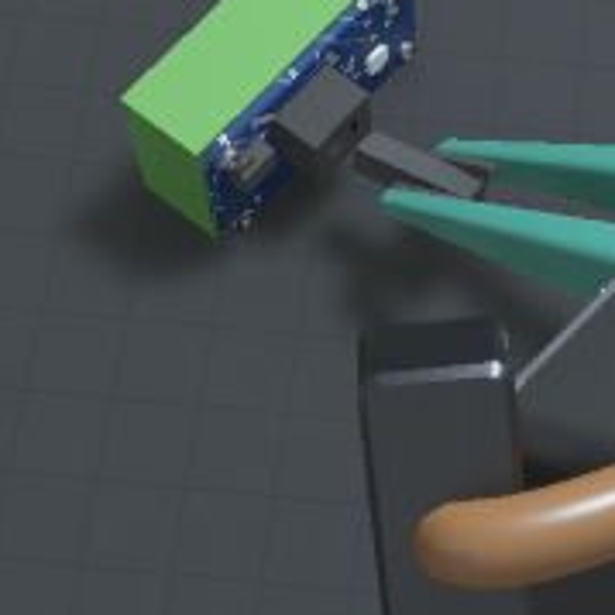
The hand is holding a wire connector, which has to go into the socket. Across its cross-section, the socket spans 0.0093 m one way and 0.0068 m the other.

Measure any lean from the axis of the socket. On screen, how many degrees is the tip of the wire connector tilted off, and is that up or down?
11°, down
